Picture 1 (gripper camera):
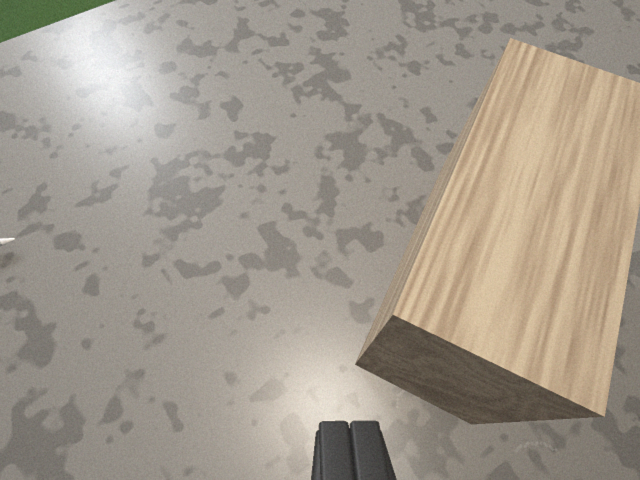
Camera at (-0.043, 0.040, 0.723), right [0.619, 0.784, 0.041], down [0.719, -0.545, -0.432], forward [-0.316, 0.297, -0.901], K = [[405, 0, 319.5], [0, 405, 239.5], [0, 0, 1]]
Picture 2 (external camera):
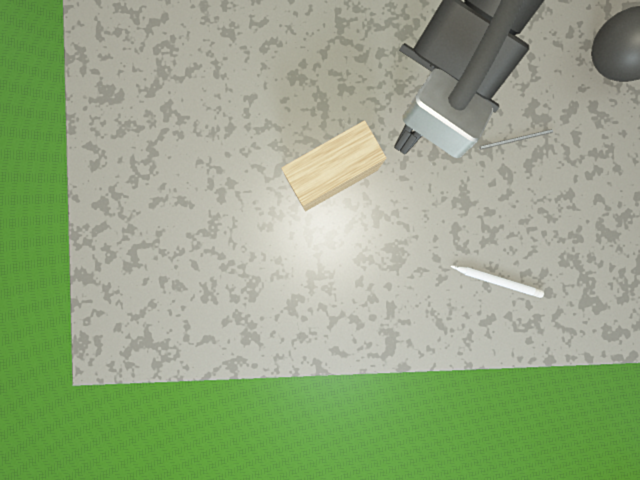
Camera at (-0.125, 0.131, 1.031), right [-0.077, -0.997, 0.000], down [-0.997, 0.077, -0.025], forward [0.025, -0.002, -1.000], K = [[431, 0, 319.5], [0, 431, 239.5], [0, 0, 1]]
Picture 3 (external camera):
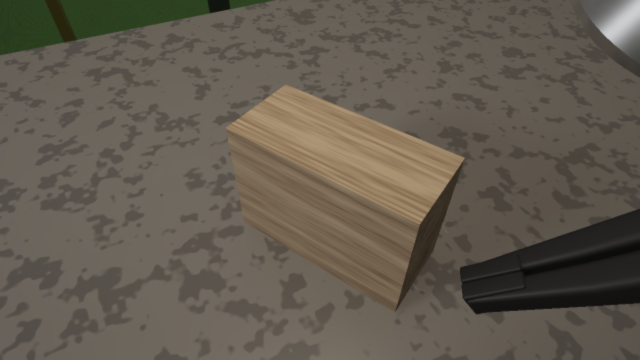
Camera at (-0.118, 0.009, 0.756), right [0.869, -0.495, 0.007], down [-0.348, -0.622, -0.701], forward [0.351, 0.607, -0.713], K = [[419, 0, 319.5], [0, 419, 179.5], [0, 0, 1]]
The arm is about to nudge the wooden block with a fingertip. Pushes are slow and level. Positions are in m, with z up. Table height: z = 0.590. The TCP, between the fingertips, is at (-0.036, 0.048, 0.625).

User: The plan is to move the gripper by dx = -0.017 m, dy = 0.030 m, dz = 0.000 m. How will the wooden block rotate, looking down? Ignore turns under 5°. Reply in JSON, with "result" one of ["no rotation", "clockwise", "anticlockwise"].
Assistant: {"result": "clockwise"}

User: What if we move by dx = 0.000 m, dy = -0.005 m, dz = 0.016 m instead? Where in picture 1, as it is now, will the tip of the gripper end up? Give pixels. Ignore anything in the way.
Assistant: (335, 457)

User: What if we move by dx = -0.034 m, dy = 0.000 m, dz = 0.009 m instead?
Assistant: (255, 306)

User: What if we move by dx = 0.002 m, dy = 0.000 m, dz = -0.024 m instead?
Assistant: (343, 443)
